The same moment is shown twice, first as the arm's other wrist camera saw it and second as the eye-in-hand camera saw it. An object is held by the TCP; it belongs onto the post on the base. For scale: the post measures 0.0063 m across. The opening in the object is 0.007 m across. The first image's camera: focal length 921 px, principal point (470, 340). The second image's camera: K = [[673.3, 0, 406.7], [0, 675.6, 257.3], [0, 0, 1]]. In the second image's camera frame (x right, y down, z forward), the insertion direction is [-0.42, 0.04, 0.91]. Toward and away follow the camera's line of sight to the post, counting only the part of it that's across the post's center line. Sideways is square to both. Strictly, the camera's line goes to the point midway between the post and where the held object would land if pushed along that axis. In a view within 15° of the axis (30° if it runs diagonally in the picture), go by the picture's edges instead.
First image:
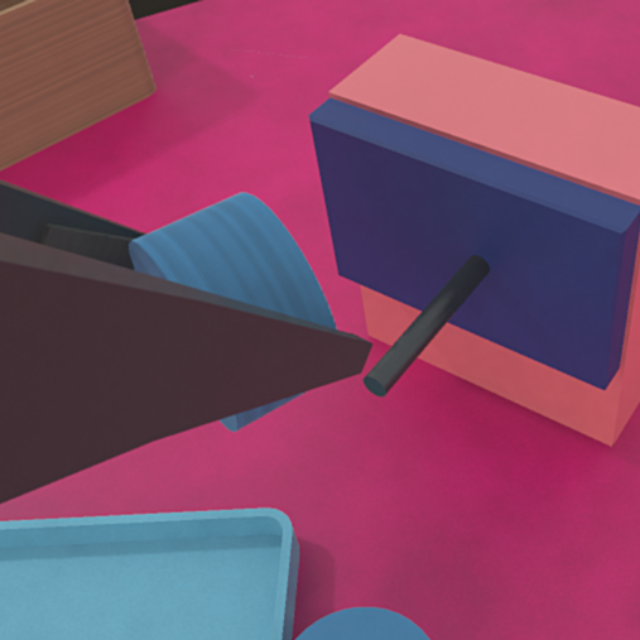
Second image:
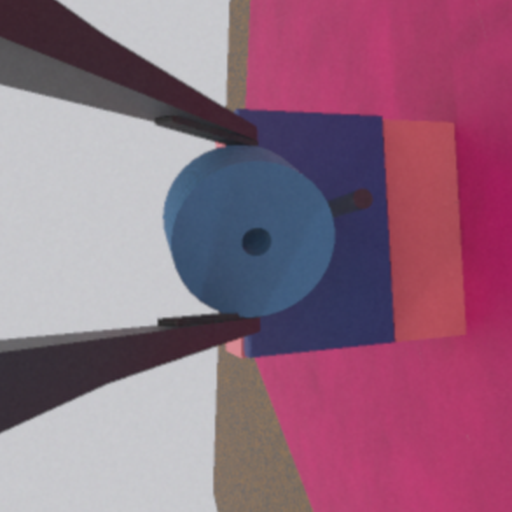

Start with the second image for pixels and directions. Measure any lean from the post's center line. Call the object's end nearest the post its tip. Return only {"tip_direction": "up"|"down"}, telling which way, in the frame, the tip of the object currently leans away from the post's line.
{"tip_direction": "up"}

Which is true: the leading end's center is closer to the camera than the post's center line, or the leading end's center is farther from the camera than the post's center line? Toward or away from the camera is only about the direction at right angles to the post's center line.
closer

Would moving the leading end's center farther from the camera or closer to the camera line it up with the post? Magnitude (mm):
farther, 39 mm

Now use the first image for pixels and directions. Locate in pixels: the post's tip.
(374, 386)

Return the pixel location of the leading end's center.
(287, 286)

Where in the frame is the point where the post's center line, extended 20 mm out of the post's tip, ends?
(319, 450)

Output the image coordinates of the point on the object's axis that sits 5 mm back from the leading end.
(264, 298)

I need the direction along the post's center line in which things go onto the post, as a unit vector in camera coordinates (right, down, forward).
[0.52, -0.65, 0.56]

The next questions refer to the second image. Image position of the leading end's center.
(239, 217)

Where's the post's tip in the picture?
(363, 198)

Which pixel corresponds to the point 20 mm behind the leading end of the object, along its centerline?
(255, 240)

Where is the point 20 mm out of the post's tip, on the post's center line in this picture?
(389, 190)

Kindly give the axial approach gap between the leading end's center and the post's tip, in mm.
12 mm

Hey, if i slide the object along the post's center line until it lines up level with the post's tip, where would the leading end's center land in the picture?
(231, 221)

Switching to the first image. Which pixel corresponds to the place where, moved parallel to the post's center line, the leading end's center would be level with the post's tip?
(328, 247)
